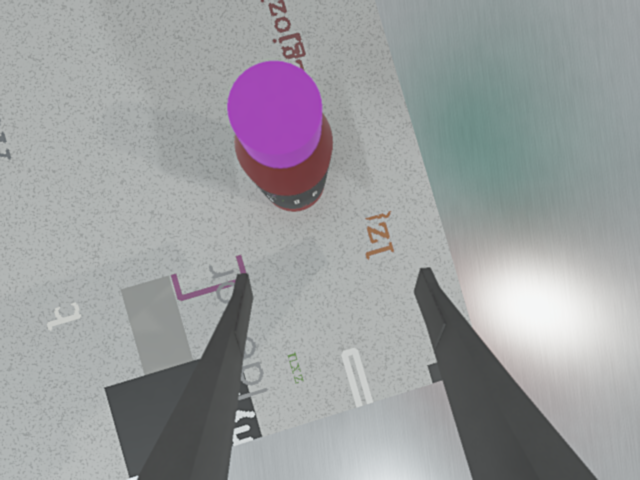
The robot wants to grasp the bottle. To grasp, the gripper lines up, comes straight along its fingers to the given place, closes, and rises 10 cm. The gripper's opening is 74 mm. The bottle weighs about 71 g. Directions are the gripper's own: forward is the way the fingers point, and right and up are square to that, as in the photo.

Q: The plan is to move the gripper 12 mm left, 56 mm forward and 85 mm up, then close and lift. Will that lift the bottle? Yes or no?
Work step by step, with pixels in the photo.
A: Open fingertips: [210, 43] and [388, 41]
Their height above the table: 63 mm
Way in: clear.
The fingers overlap it by 52 mm from their tips.
Width at the pads: 26 mm
Once gripped, the pads press on it head-on.
Weight: about 71 g
Center of mass: [288, 160]
The pads can hold that.
Answer: Yes

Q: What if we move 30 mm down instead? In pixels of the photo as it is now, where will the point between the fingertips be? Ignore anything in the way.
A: [332, 323]

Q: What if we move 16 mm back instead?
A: [337, 311]

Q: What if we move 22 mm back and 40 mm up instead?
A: [343, 243]

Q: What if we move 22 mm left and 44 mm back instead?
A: [279, 382]
